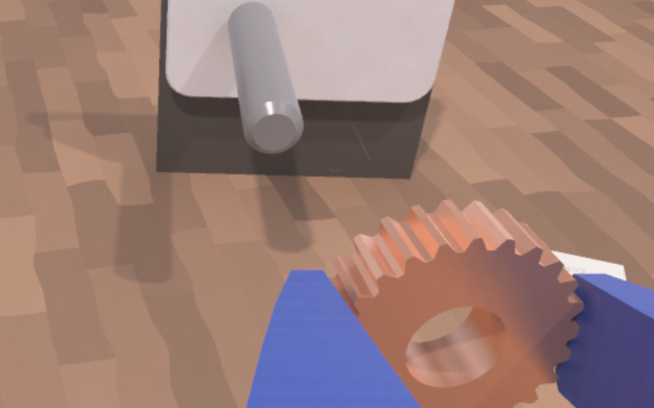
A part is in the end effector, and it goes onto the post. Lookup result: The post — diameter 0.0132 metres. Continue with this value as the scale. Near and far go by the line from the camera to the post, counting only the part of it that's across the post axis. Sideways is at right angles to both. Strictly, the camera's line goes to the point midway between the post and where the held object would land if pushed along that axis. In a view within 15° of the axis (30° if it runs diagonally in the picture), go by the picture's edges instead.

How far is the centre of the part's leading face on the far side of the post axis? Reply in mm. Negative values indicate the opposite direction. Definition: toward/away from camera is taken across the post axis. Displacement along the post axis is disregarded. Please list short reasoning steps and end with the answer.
Leading end at (428, 304), post at (274, 132)
Gap along the axis ≈ 68.1 mm
Pushed straight on, it lands at (344, 88)
Its miss has a component of 21.4 px toward the camera
Scale that way ≈ 4.05 px/mm
Offset = 21.4 / 4.05 = 5.3 mm
Answer: -5.3

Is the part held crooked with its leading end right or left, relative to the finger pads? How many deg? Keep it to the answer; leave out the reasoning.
6° left

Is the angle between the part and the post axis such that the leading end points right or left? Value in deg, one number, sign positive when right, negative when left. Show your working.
Leading end at (428, 304)
10 mm back along its center line: (457, 349)
If it were straight, that would be at (447, 355)
The difference has a component of 10.2 px right
At about 7.86 px/mm, that's 10.2 / 7.86 = 1.3 mm
Its back end leans asin(1.3 / 10) = 7° that way, so its leading end points left
Answer: -7

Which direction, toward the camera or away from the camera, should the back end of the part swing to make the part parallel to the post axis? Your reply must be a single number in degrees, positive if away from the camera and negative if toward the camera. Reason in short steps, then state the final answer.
If it were straight, the part would be seen about 45° from end-on
It's seen about 43° from end-on
Its back end leans 45 - 43 = 2° toward the camera, so its leading end points away from the camera
Answer: 2
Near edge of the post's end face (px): (268, 114)
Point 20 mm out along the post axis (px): (285, 182)
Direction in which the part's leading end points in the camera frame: [-0.10, -0.50, 0.86]
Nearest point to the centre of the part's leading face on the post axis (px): (322, 357)
